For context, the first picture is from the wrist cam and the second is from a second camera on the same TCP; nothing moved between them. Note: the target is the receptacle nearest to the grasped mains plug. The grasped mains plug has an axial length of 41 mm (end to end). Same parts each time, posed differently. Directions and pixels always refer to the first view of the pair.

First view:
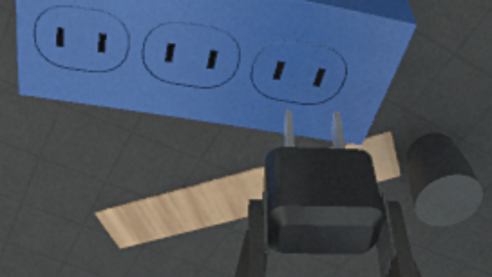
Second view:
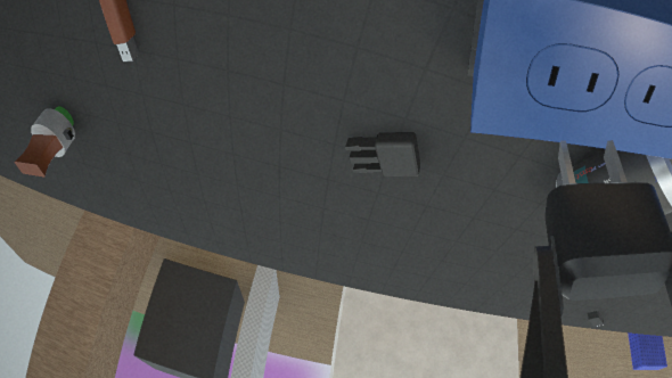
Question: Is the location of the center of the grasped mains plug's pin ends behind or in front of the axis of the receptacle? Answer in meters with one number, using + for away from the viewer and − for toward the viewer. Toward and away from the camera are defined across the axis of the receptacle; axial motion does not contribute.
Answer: -0.006
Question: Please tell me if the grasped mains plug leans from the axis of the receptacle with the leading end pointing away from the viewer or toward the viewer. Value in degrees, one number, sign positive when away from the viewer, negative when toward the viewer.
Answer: 3
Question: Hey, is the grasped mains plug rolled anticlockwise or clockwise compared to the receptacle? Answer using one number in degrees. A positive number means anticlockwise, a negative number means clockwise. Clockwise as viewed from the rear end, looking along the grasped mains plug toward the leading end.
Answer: 10
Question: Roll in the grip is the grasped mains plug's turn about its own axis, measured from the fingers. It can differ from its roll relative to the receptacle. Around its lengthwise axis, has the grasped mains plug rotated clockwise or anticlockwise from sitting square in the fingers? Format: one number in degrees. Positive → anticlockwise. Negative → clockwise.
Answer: 0
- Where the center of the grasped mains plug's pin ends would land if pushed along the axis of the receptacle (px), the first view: x=304, y=58
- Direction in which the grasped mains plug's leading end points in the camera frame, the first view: [0.02, -0.68, 0.73]
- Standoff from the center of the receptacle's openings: 0.027 m

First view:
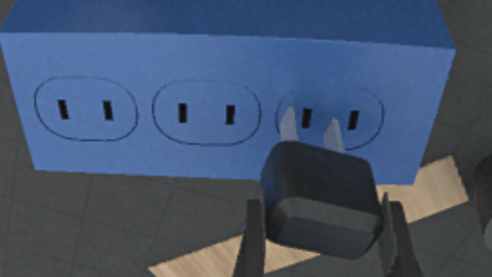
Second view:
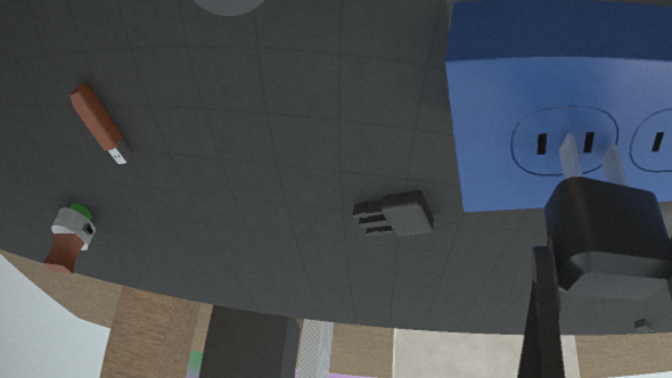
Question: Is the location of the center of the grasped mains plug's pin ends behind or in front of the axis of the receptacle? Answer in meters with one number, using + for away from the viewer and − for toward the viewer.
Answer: -0.001
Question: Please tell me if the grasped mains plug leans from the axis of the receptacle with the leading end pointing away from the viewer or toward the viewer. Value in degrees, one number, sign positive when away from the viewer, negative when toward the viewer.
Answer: 4
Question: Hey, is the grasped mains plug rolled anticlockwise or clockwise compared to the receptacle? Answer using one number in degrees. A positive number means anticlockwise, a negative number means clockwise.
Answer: -17
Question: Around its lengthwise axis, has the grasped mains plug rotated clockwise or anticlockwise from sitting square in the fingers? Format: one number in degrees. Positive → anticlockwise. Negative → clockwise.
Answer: -17
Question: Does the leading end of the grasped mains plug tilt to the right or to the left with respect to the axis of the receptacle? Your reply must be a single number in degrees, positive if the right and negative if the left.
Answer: -3
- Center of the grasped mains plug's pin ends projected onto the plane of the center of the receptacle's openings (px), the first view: x=308, y=118
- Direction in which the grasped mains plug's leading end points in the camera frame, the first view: [0.00, -0.67, 0.75]
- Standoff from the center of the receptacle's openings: 0.001 m

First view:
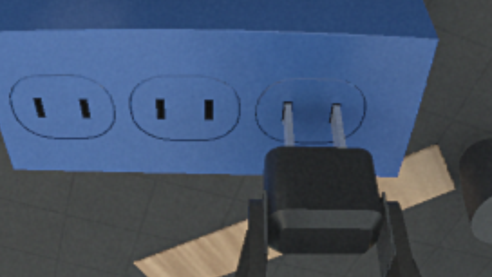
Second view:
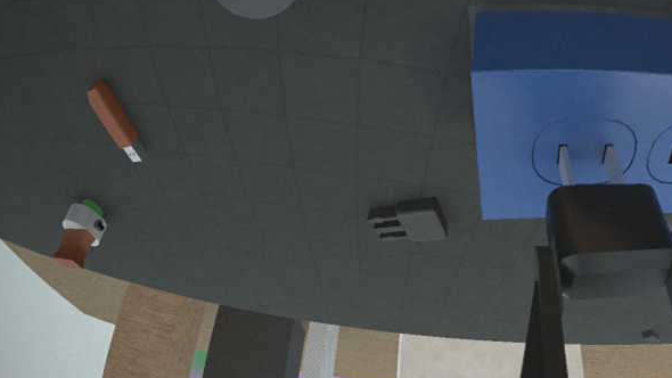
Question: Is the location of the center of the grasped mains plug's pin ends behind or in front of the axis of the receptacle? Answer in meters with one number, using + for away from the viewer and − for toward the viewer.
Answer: 0.000
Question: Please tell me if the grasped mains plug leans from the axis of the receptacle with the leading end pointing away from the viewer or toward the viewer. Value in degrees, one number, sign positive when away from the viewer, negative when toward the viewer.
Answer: 0
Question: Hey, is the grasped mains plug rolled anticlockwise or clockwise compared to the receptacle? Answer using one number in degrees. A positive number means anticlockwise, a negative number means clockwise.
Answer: 0
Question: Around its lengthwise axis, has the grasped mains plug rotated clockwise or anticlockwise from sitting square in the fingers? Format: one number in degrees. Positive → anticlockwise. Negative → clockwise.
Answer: 0
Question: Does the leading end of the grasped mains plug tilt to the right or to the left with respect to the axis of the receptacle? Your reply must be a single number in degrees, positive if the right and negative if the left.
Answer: 0
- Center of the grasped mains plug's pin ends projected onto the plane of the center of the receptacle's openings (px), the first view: x=311, y=112
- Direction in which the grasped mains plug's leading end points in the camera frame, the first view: [0.01, -0.73, 0.68]
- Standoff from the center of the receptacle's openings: 0.000 m

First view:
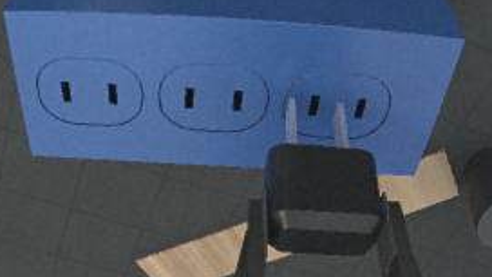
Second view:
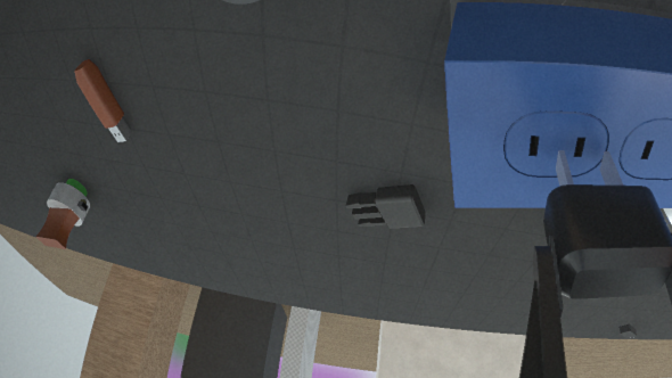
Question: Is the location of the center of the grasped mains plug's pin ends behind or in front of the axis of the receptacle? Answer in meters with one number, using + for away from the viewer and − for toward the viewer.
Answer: -0.004
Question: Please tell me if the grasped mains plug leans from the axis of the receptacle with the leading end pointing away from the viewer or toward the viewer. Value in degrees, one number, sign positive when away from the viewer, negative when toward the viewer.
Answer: -4
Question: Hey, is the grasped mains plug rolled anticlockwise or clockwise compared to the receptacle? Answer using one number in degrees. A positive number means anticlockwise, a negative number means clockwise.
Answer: -1
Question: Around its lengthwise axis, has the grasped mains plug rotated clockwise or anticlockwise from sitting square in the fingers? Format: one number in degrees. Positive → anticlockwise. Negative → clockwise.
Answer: -4
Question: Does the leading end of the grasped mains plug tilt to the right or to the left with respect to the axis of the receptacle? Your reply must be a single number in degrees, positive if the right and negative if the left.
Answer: 2
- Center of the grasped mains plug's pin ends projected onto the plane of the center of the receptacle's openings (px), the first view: x=313, y=100
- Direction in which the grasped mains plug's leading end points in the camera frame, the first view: [0.03, -0.77, 0.64]
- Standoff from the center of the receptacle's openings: 0.003 m

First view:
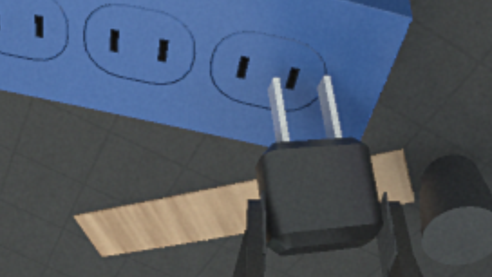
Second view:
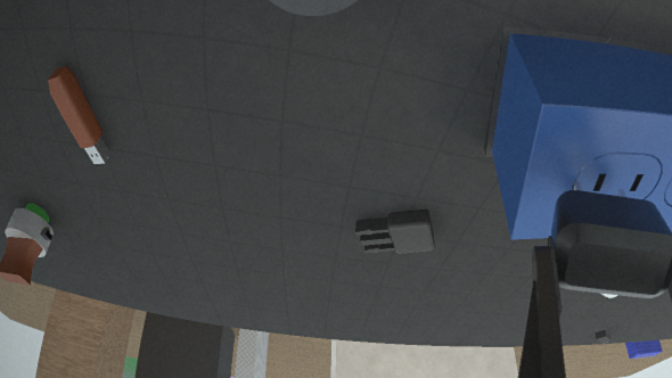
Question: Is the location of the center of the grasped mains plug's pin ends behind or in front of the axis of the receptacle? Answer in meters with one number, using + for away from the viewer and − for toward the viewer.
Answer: -0.001
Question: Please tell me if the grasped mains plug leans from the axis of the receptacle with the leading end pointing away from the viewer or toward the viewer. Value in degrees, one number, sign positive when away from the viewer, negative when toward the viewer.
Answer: -26
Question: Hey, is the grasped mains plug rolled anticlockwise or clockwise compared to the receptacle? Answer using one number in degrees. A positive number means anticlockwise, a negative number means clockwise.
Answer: 2
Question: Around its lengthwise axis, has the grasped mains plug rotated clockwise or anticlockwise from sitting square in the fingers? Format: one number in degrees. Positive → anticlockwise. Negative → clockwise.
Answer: -7
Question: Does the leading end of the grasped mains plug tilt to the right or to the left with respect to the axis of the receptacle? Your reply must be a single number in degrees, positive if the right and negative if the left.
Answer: -15
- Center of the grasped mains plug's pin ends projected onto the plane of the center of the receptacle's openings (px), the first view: x=299, y=73
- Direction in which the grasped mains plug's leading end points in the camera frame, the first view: [-0.12, -0.94, 0.31]
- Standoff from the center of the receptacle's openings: 0.003 m
